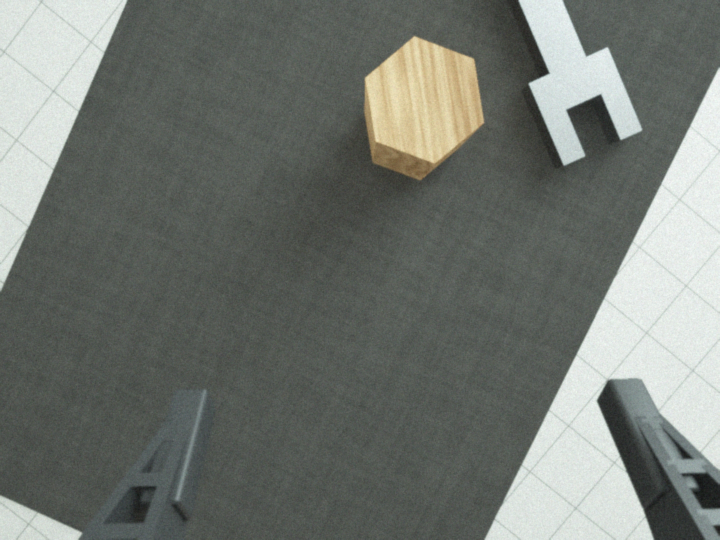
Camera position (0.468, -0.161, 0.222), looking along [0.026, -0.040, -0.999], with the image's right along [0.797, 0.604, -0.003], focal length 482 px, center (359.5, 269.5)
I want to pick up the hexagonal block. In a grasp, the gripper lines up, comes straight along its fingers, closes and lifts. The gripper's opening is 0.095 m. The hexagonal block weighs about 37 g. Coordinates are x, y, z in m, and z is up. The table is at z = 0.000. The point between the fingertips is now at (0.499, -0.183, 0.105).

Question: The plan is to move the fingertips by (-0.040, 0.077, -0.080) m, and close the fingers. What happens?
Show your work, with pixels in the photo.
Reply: Open fingertips: (306, 125) and (543, 119)
Their height above the table: 0.026 m
Way in: clear.
The fingers overlap it by 0.027 m from their tips.
Width at the pads: 0.041 m
Once gripped, the pads press on it head-on.
Weight: about 37 g
Center of mass: (417, 116)
The pads can hold that.
Answer: It's held firmly, and lifts cleanly.
